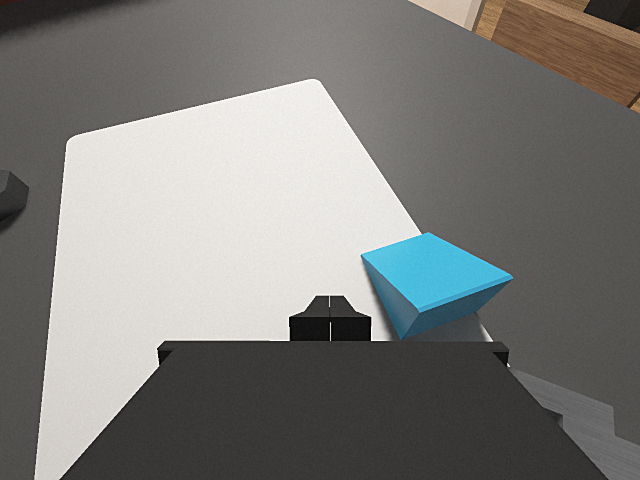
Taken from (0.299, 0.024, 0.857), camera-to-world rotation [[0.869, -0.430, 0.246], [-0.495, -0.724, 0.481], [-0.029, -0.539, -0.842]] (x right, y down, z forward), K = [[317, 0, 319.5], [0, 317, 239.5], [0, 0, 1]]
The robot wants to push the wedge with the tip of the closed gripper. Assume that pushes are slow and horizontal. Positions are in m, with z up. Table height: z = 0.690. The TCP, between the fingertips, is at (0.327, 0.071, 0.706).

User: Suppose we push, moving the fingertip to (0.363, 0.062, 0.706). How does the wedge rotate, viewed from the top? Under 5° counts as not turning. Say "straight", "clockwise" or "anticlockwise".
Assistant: straight
